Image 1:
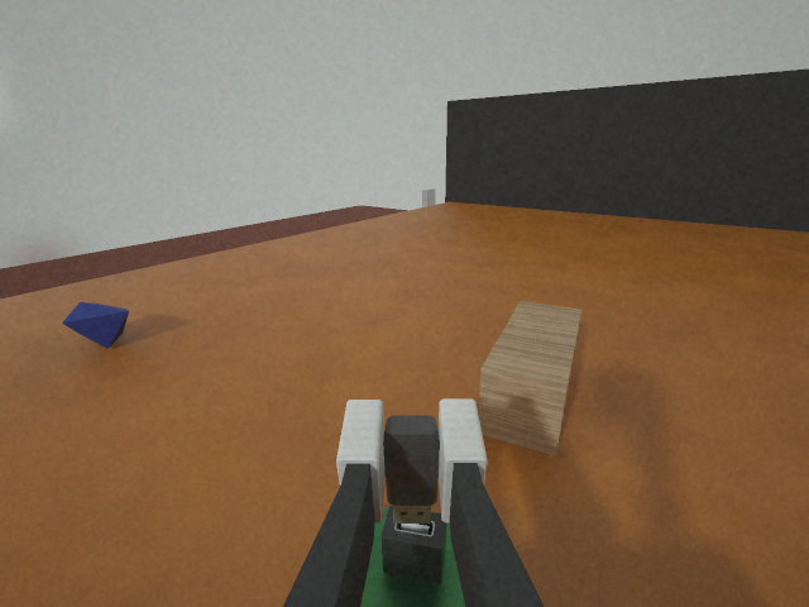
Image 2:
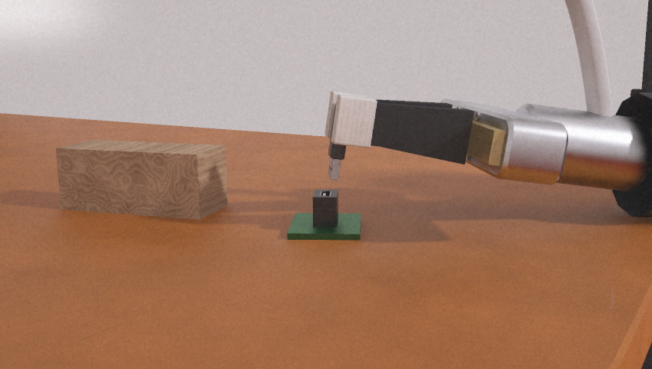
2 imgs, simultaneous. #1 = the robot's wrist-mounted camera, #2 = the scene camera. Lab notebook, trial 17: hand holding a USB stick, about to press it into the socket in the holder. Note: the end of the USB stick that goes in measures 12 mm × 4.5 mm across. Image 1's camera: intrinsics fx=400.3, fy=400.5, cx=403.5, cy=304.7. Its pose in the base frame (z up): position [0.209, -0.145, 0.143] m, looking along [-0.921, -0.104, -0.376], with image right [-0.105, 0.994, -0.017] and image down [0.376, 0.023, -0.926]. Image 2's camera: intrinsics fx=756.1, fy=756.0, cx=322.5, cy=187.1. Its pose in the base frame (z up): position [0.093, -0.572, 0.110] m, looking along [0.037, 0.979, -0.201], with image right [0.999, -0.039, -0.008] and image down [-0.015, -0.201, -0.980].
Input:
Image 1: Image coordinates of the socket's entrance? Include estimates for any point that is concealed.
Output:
x=414, y=526
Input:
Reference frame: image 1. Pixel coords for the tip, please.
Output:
x=412, y=517
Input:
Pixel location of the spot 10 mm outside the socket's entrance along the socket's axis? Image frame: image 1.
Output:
x=414, y=504
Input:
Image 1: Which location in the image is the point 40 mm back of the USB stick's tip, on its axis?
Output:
x=411, y=431
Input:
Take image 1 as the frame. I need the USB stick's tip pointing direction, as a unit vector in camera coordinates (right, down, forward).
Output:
[0.02, 0.86, 0.51]
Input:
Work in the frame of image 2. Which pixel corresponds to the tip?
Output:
x=332, y=178
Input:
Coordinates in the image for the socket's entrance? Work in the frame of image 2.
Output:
x=325, y=193
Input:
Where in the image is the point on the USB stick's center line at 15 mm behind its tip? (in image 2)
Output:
x=336, y=151
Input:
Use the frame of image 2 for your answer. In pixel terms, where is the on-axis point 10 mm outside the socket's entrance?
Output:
x=325, y=176
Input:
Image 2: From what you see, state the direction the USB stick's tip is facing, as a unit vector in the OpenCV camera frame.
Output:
[-0.14, 0.97, 0.18]
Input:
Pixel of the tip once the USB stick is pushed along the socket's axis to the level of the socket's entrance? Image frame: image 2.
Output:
x=332, y=193
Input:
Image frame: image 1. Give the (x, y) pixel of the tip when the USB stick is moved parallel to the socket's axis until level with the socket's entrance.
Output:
x=412, y=536
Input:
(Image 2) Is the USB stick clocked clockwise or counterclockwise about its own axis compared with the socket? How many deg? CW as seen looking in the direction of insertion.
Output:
counterclockwise, 11°
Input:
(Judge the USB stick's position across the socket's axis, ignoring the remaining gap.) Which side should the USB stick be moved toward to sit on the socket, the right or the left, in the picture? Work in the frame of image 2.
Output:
left
